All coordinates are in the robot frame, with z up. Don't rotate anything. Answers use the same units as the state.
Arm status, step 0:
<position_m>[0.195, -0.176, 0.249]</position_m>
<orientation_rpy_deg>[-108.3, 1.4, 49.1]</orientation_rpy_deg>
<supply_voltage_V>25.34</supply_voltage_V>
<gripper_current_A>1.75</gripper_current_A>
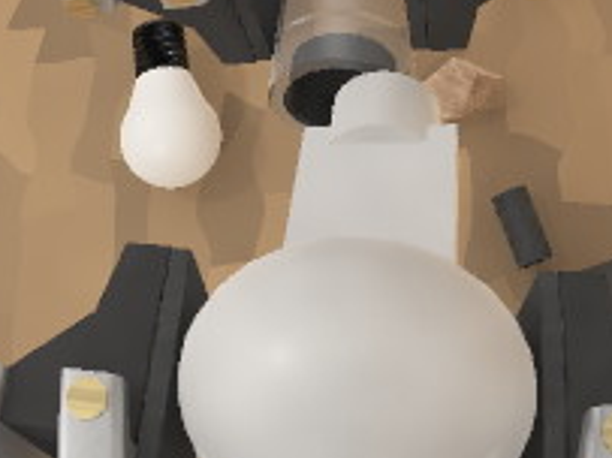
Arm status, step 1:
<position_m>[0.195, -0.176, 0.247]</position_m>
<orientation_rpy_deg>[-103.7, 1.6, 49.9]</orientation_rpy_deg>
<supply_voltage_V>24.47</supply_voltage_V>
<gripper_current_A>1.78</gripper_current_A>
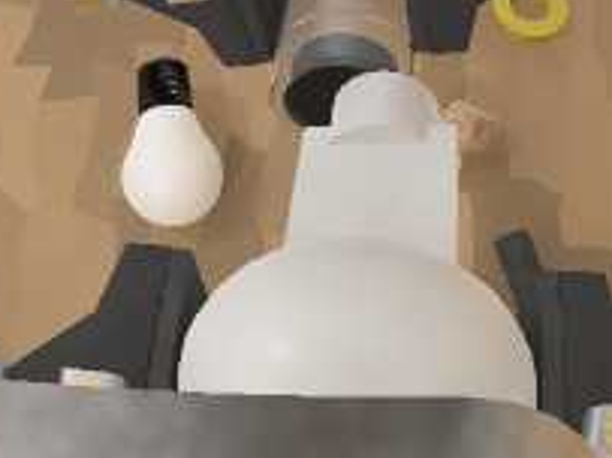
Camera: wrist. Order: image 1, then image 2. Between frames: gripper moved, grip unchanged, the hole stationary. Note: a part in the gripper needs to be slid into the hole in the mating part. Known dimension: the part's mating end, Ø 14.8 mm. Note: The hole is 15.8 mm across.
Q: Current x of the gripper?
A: 0.195
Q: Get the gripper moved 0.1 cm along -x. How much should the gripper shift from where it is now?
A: [-0.001, 0.000, 0.000]
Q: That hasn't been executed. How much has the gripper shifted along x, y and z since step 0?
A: [0.000, 0.000, -0.002]
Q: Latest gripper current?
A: 1.78 A
